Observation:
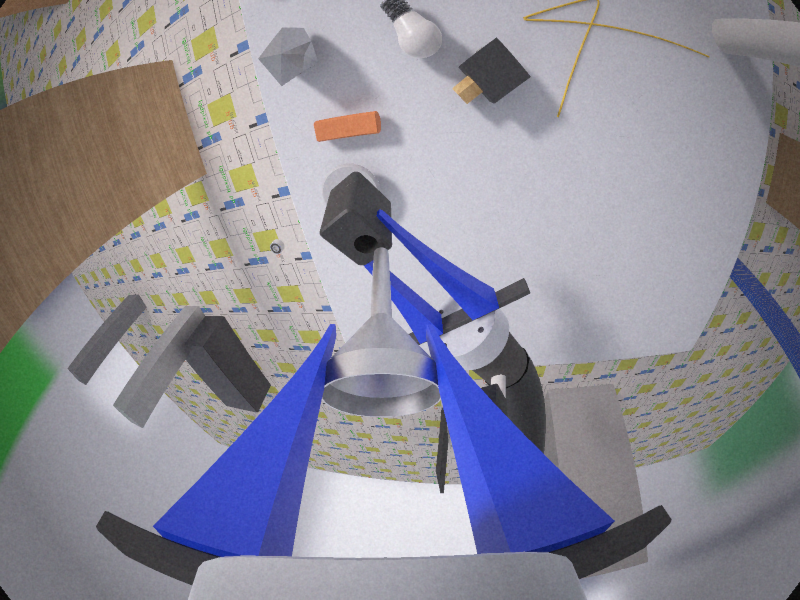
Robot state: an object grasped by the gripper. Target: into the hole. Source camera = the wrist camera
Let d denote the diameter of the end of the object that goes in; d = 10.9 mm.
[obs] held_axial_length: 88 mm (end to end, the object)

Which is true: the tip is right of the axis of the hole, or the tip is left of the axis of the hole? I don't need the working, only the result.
Right
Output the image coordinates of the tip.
(381, 253)
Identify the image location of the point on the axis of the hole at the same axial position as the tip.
(365, 247)
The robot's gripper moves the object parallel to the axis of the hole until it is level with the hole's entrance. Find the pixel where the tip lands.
(381, 249)
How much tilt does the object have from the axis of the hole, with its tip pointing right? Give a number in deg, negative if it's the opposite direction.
0.0
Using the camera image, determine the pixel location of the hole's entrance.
(365, 244)
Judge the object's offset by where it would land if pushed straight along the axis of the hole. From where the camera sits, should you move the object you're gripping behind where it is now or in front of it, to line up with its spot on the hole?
In front
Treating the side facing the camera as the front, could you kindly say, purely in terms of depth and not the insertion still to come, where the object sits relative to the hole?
Behind it
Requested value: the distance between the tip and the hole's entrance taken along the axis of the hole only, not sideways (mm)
3
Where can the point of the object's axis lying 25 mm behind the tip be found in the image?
(381, 284)
